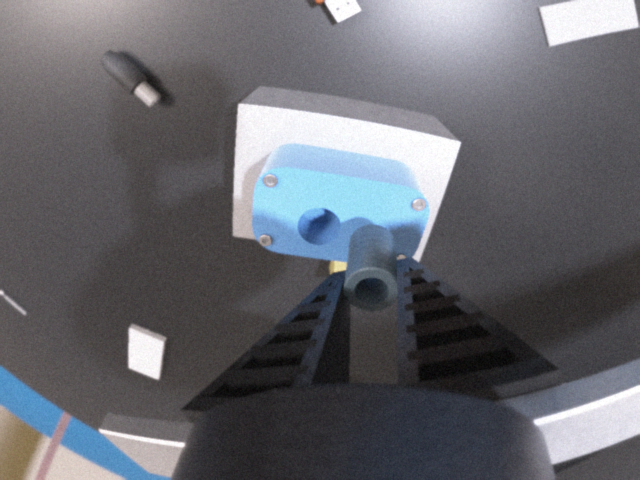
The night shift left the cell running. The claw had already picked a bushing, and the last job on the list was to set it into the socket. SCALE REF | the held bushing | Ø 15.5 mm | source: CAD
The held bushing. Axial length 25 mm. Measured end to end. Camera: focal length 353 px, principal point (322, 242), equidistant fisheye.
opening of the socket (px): (319, 227)
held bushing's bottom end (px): (372, 244)
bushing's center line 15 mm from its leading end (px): (371, 270)
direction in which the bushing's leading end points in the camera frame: [0.12, -0.51, 0.85]
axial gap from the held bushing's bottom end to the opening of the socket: 1.06 cm
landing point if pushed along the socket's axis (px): (369, 228)
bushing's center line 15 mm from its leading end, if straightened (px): (376, 273)
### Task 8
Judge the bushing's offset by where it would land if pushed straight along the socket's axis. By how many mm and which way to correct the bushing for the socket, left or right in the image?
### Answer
18.0 mm left
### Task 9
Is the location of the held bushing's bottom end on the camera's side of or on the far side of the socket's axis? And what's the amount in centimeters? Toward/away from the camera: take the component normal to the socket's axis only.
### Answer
0.12 cm to the far side
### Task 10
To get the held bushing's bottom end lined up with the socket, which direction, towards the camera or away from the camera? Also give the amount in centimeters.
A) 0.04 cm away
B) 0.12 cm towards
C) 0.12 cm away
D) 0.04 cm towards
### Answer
B
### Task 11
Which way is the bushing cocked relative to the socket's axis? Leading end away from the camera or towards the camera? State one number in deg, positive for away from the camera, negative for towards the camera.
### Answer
4.0
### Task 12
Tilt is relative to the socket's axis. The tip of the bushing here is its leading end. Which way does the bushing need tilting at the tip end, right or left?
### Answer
Left
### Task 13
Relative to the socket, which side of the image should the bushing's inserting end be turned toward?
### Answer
Left
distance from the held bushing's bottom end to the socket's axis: 1.81 cm
